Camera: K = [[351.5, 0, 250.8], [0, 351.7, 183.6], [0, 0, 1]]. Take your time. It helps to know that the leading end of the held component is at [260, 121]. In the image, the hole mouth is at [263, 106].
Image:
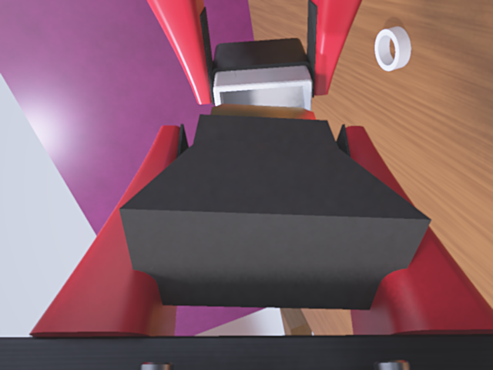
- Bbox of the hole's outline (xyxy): [218, 85, 307, 126]
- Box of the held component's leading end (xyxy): [221, 103, 301, 137]
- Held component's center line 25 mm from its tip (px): [264, 170]
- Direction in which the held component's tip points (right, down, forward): [-0.01, -0.61, 0.79]
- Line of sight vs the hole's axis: 28 deg
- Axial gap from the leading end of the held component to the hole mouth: 15.8 mm
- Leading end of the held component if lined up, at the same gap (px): [266, 131]
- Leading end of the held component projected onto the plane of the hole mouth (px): [258, 96]
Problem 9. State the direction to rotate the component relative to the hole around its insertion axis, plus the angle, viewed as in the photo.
counterclockwise, 7°
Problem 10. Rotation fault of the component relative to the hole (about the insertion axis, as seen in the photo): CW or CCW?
CW
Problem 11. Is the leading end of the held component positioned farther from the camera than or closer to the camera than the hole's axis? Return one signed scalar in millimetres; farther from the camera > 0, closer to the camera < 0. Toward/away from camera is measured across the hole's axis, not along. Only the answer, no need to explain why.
-3.7
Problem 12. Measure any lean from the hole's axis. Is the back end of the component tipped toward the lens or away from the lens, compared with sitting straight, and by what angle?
Toward the lens, 3°
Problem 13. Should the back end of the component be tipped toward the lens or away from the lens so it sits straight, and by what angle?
Away from the lens, 3°
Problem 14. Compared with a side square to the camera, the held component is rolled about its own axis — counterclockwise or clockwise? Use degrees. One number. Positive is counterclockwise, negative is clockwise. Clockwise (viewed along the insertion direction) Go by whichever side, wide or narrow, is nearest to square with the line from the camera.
-8
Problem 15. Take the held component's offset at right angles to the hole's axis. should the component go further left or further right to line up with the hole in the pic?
further right
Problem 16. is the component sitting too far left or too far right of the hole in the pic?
too far left
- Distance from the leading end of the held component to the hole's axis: 4.0 mm
